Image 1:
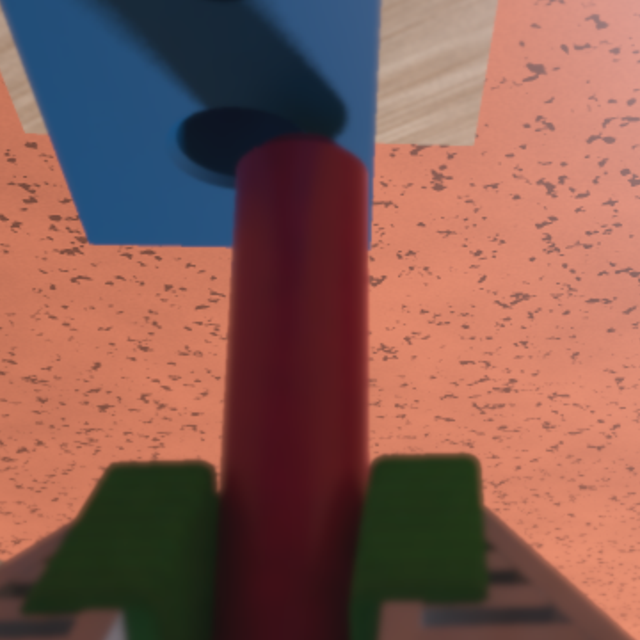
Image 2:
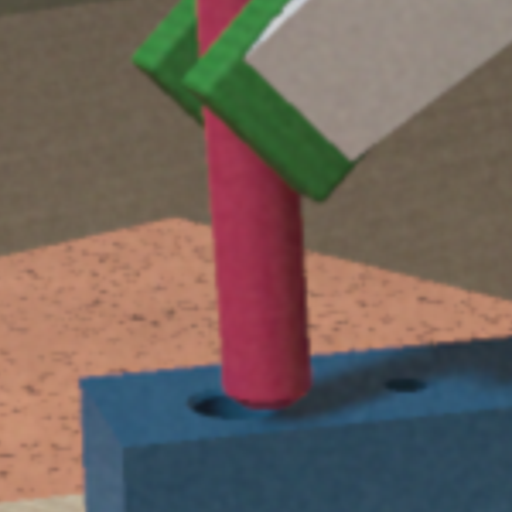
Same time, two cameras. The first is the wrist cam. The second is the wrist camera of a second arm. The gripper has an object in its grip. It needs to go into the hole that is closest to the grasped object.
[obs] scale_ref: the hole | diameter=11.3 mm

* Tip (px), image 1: (303, 154)
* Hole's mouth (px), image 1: (241, 150)
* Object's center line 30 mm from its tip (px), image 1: (294, 504)
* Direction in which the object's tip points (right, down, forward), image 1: [-0.04, -0.89, 0.46]
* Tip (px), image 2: (268, 399)
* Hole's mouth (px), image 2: (237, 402)
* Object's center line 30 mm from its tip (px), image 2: (253, 165)
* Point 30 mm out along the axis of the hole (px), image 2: (232, 170)
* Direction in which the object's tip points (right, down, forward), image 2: [0.09, 0.96, 0.25]
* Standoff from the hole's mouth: 0.19 cm
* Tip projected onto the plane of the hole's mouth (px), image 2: (268, 414)
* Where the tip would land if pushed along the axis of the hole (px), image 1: (304, 136)

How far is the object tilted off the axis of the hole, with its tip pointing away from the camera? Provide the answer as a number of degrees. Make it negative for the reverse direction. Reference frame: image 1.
-3

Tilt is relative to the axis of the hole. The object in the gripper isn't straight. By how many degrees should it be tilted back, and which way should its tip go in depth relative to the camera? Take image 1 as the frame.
3°, tip away from the camera

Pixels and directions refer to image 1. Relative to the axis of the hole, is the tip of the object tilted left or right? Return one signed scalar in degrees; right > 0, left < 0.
-1

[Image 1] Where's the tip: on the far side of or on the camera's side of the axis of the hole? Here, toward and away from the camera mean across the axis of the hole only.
Camera's side

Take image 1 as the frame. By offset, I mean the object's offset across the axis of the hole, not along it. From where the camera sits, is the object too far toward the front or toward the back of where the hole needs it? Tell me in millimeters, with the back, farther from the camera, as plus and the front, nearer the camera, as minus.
-2.9 mm

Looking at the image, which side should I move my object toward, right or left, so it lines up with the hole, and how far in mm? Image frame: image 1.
Left, 5.3 mm

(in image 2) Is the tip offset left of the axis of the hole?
No
